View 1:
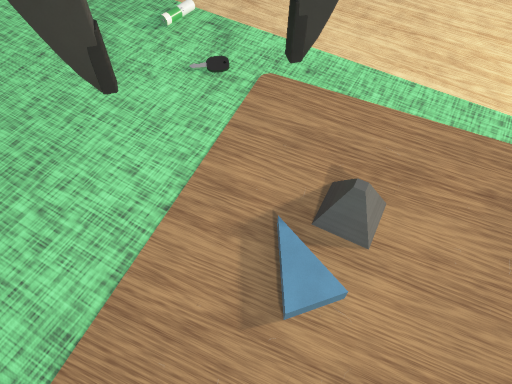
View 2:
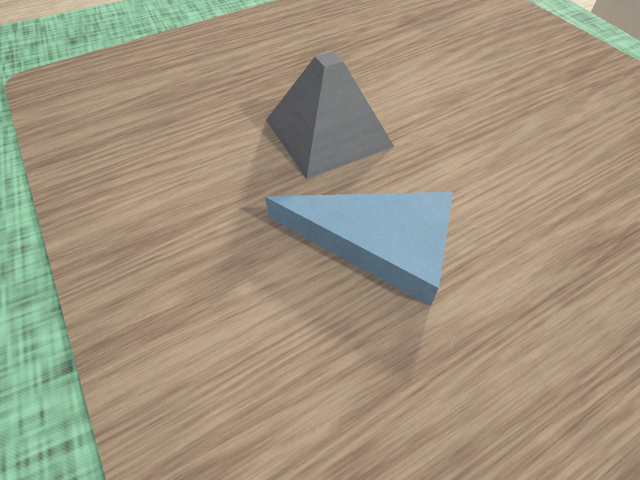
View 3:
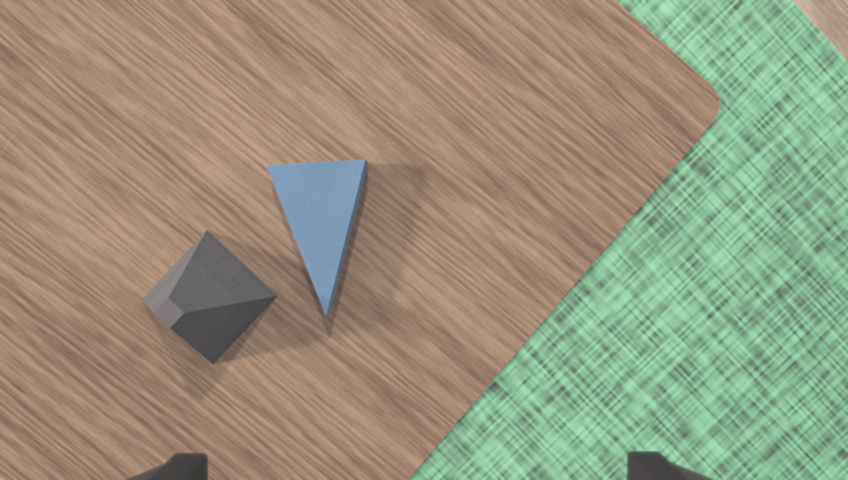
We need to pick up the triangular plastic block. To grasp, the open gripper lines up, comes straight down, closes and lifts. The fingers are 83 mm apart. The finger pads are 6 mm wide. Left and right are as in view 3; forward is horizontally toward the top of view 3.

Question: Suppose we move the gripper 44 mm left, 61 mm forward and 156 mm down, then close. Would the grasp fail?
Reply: No

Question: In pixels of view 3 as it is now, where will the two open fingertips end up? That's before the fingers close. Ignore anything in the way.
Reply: (250, 197) and (413, 198)

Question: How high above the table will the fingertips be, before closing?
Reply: 7 mm

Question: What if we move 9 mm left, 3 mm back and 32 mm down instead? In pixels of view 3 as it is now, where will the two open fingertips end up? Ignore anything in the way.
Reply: (225, 423) and (538, 422)

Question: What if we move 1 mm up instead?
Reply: (207, 475) and (627, 473)
